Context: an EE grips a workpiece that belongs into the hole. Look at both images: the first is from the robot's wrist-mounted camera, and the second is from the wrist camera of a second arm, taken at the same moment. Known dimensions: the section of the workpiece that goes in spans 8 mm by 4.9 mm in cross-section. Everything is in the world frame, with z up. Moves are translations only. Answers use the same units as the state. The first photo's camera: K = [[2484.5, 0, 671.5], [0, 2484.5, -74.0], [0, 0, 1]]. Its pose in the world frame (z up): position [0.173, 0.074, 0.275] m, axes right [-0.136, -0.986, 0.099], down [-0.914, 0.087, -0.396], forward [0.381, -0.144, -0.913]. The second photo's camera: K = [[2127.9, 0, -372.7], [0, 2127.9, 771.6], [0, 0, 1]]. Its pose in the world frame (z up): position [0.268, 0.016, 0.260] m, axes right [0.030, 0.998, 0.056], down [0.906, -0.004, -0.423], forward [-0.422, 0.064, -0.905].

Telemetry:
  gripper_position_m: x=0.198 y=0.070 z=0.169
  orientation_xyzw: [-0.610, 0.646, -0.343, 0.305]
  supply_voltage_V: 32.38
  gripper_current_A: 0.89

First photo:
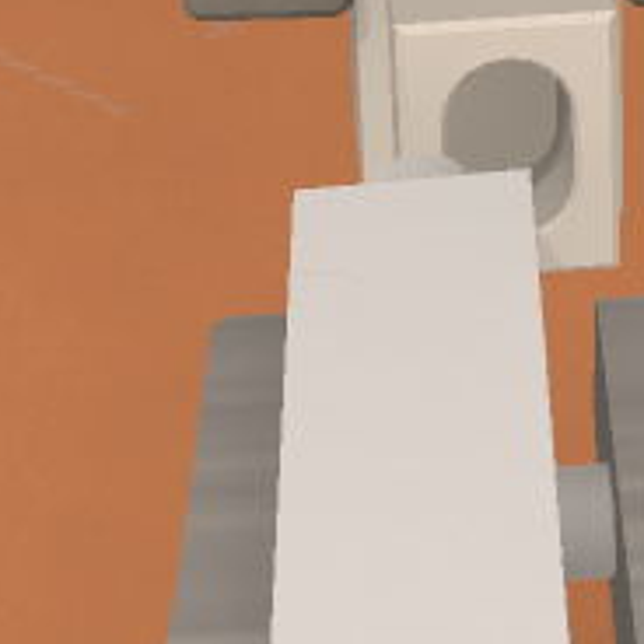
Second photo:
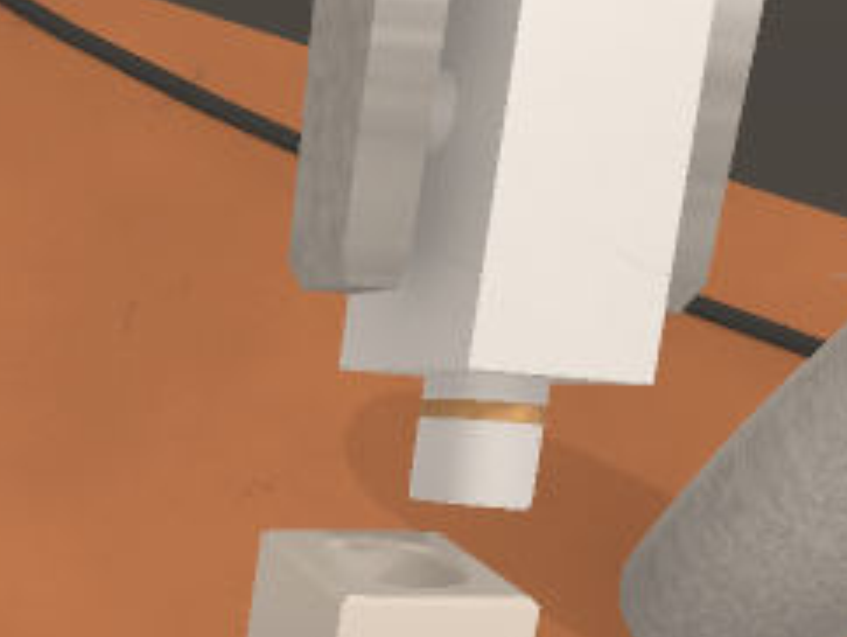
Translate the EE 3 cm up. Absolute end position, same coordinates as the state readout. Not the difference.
x=0.198 y=0.070 z=0.199

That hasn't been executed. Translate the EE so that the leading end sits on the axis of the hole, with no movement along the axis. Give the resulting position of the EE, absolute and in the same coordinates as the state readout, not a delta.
x=0.199 y=0.066 z=0.170
